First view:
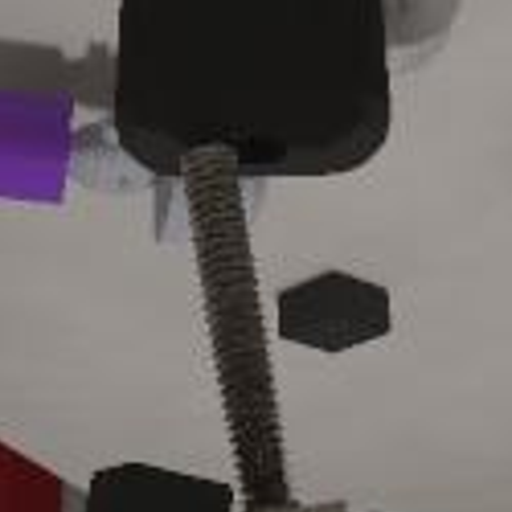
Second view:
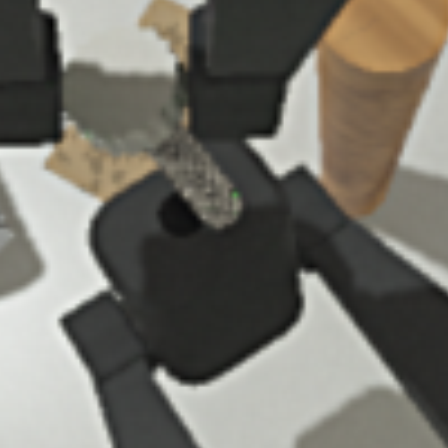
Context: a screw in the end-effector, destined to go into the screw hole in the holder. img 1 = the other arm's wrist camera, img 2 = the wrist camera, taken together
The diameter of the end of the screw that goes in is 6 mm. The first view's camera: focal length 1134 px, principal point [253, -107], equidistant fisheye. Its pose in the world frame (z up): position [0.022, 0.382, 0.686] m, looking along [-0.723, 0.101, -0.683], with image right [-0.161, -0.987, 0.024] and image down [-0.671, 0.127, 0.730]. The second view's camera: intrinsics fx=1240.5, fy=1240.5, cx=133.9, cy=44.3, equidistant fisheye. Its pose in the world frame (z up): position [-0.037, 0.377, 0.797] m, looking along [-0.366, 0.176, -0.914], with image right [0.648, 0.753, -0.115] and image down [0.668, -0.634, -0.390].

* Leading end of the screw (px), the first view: [207, 154]
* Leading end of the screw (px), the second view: [221, 207]
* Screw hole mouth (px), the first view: [254, 151]
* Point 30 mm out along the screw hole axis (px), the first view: [259, 432]

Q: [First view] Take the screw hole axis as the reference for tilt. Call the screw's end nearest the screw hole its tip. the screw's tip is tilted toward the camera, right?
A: yes
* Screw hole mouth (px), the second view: [182, 213]

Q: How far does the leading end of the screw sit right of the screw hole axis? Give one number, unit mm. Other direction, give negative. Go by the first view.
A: -5.0

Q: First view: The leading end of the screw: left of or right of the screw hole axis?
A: Left
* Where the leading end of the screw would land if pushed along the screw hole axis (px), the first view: [207, 140]
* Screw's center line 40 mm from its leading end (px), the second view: [123, 88]

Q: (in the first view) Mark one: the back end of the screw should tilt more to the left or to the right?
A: left

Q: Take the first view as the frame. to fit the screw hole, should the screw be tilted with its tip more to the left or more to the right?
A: right

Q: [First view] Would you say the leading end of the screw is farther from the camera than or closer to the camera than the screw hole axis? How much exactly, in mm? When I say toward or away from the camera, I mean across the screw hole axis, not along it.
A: Closer, 3.0 mm

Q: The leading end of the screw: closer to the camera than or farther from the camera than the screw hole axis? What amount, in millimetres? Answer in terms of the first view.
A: Closer, 3.0 mm
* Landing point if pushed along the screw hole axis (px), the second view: [222, 211]
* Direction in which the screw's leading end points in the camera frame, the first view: [-0.17, -0.84, 0.51]
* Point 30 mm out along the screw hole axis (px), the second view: [149, 124]

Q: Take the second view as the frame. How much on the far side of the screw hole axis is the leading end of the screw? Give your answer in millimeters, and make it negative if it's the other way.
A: -1.7
